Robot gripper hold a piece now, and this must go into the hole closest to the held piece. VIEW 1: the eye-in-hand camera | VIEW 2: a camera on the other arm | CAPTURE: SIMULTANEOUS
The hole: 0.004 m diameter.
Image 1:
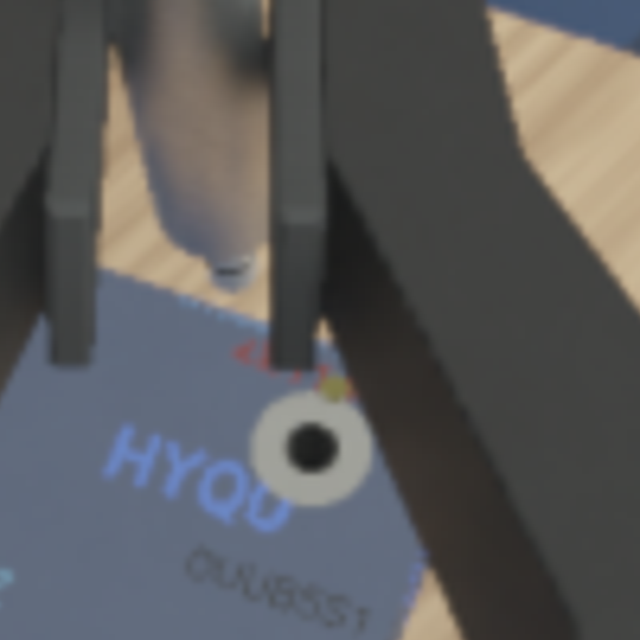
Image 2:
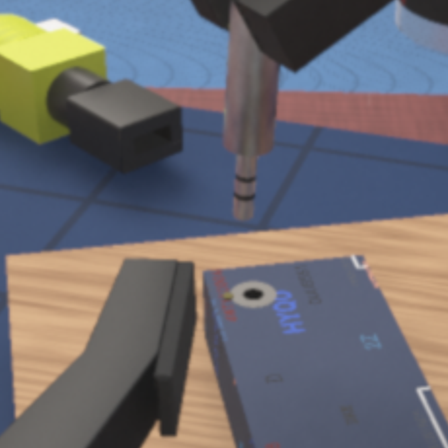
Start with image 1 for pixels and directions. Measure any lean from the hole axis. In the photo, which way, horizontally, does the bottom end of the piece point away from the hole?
Right

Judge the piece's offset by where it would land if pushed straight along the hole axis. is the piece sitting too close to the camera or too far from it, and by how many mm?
too far from the camera, 5 mm

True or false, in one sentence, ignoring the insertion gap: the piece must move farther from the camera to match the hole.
False, it must not move farther from the camera.

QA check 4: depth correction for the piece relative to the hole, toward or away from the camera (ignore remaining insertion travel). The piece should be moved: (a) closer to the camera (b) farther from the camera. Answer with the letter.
a

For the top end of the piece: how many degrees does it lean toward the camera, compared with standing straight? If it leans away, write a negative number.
+2.9°

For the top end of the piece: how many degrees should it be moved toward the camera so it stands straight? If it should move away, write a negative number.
-2.9°

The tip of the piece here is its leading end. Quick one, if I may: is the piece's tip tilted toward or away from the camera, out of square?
Away

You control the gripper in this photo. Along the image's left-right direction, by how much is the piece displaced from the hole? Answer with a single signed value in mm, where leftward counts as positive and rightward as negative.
+5 mm

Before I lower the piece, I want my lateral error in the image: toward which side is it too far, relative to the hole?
The left.
